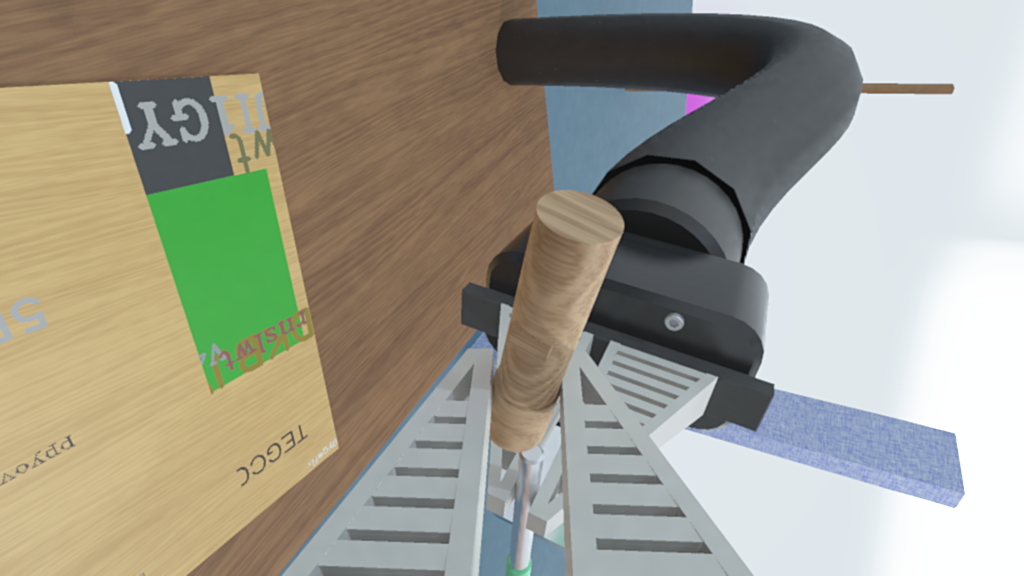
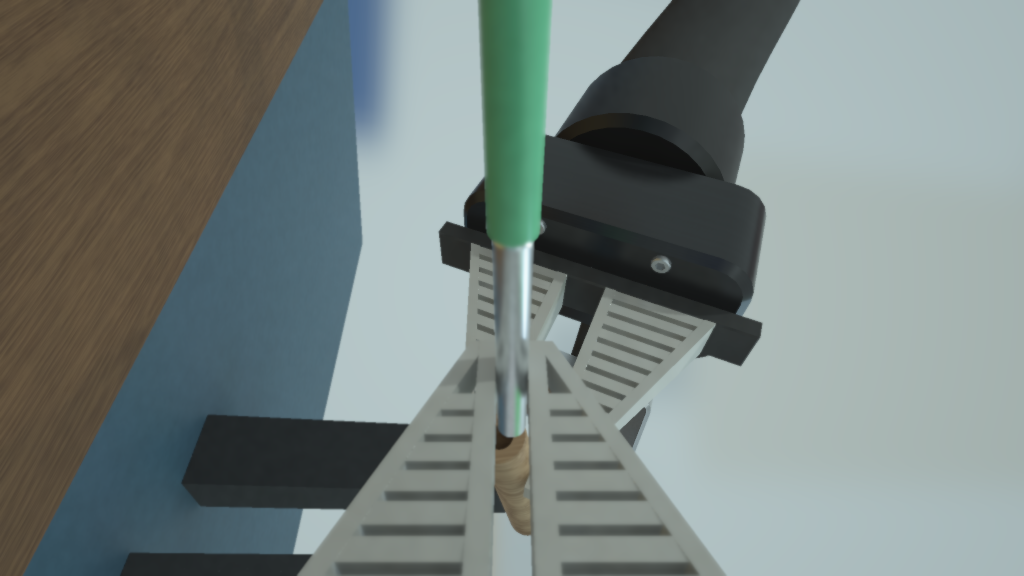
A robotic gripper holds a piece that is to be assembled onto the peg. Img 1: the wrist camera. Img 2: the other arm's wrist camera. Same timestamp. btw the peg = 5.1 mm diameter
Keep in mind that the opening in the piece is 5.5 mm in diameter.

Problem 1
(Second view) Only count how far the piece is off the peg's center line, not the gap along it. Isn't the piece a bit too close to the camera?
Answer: No
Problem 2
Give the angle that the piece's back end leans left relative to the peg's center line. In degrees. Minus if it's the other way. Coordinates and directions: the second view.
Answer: -9
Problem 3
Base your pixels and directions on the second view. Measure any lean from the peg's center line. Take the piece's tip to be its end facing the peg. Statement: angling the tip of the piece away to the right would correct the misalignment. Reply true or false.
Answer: true
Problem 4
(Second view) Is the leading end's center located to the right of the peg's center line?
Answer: no
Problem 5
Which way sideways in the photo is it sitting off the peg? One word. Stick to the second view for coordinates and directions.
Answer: left
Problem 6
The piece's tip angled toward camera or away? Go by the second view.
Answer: toward
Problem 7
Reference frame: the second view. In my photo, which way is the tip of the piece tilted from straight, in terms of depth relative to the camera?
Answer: Toward the camera
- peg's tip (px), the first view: [531, 451]
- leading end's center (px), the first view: [514, 424]
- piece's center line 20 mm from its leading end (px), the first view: [537, 352]
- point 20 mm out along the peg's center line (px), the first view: [539, 381]
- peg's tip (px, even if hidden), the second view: [511, 426]
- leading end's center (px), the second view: [500, 436]
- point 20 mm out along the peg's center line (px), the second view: [511, 476]
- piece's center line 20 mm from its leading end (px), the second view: [514, 476]
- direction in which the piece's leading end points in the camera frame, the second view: [-0.15, -0.67, -0.73]
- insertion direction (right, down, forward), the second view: [0.00, -0.71, -0.70]
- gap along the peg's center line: 12.1 mm
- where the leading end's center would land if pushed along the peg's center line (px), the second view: [499, 403]
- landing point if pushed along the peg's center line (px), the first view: [511, 465]
